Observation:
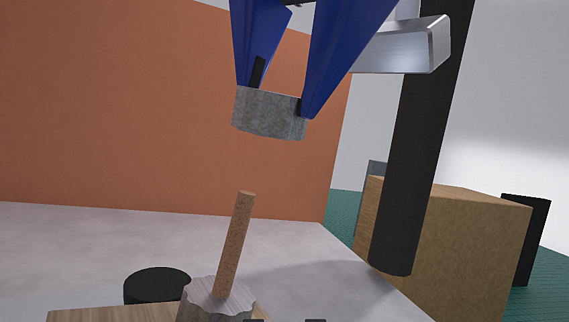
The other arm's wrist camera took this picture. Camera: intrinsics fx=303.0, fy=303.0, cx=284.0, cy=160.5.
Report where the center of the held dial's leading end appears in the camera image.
(268, 131)

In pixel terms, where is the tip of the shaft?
(247, 192)

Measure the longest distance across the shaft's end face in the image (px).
18 px

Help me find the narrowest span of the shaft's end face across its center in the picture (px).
3 px

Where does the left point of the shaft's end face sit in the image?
(238, 190)

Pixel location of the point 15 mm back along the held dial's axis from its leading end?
(274, 96)

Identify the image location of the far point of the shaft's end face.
(248, 191)

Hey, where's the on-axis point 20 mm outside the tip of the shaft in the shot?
(259, 148)

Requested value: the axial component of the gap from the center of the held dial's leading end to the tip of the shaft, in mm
27.8 mm

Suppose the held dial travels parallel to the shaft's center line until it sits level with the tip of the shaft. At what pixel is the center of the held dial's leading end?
(251, 193)

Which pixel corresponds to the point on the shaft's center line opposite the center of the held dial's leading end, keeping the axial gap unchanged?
(264, 130)

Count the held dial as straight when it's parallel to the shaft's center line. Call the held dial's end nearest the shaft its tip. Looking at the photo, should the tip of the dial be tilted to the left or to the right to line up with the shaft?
To the left.

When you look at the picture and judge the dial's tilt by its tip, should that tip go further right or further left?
The tip should go further left.

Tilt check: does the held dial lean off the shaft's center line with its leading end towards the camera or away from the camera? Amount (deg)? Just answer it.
Away, 9.3°

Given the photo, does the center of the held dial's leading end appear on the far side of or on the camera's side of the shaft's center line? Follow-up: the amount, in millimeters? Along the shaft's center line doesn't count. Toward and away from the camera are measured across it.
Can't tell exactly from this view: somewhere between 5.0 mm to the camera's side and 5.0 mm to the far side. A closer look or another angle would help.

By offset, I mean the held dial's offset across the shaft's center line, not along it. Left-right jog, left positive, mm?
1.7 mm

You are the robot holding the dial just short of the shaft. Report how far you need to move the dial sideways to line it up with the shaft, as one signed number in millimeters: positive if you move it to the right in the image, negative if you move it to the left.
-1.7 mm
